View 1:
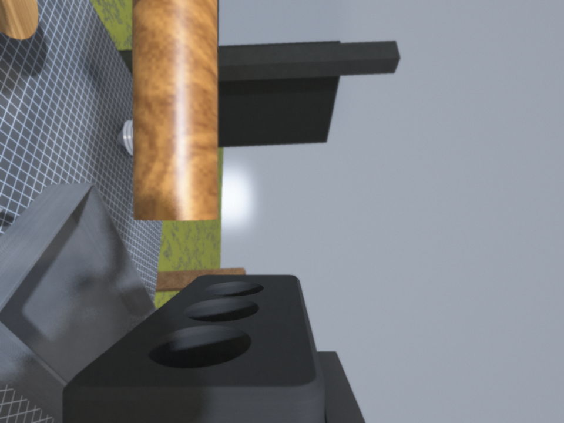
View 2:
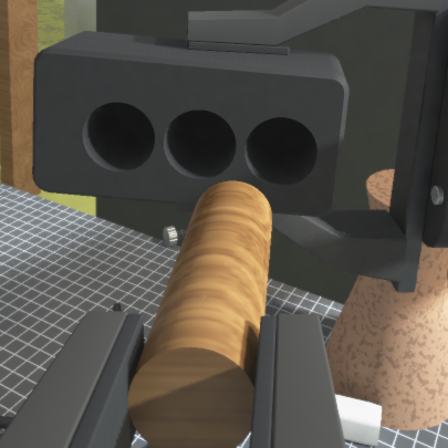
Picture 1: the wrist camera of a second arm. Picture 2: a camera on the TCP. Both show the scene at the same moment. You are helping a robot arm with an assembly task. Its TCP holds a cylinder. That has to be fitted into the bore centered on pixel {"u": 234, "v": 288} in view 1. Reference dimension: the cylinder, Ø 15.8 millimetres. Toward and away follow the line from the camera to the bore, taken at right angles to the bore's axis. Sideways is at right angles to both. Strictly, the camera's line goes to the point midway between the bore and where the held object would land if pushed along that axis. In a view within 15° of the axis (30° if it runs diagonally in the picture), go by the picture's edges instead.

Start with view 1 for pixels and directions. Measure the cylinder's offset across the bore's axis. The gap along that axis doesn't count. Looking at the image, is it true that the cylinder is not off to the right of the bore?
Yes

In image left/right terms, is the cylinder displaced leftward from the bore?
Yes

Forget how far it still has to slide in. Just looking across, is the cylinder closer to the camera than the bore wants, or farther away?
closer
